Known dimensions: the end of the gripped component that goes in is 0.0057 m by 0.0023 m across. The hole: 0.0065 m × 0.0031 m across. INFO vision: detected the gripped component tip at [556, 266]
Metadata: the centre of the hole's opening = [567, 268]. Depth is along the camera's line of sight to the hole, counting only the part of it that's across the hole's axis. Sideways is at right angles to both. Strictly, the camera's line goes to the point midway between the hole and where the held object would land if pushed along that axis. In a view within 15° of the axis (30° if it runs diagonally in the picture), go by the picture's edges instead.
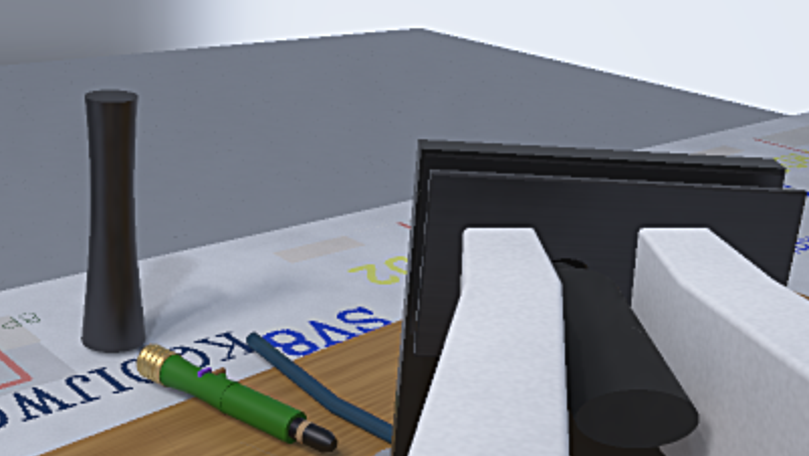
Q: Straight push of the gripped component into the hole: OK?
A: No. Shift the gripped component 0.1 cm to the right and 1.1 cm further from the camera. Then slide it straight in.
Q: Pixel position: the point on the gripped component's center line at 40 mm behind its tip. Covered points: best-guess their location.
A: [623, 393]
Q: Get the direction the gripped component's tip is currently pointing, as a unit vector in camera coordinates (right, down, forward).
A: [0.00, -0.34, 0.94]
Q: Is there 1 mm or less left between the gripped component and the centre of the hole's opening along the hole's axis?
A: No
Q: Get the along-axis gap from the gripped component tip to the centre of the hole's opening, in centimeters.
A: 2.1 cm
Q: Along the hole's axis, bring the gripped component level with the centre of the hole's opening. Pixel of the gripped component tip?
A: [531, 219]
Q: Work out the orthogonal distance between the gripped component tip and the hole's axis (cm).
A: 1.1 cm
